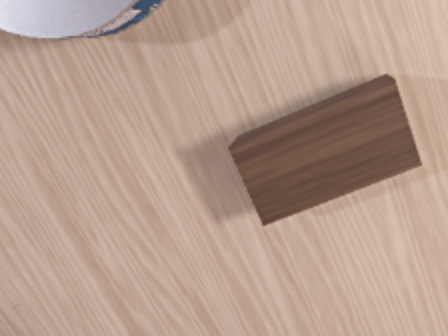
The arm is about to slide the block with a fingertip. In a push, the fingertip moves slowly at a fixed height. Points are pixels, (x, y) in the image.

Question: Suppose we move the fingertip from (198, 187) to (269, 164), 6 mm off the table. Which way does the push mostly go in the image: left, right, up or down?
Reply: right

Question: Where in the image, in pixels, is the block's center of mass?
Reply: (324, 149)

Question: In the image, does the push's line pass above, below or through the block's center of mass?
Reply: Through it

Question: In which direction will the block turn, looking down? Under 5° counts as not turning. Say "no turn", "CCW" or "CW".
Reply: no turn
